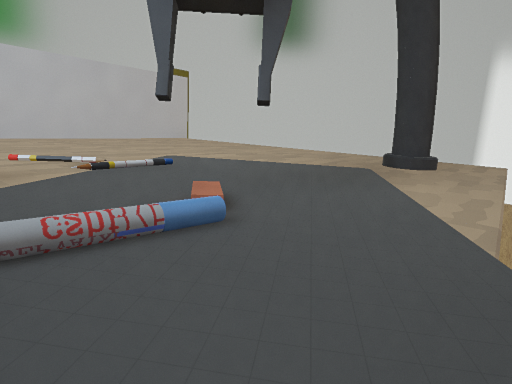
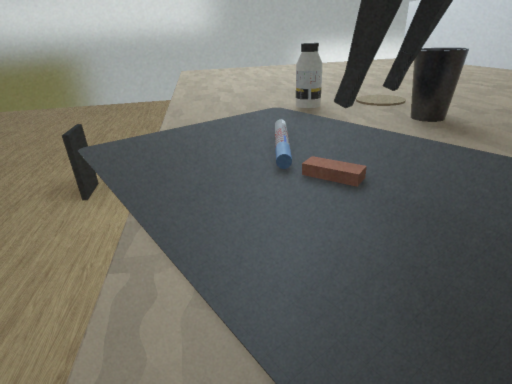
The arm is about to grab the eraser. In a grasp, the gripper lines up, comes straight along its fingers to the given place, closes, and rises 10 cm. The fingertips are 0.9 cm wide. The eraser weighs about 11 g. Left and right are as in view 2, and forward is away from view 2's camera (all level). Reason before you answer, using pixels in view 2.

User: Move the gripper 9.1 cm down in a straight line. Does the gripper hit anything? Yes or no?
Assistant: Path of the gripper's tip: [368, 95] to [357, 196]
Height above the table: 7.8 cm to -1.3 cm
After 7.6 cm, a finger hits the table at [381, 172].
Answer: Yes
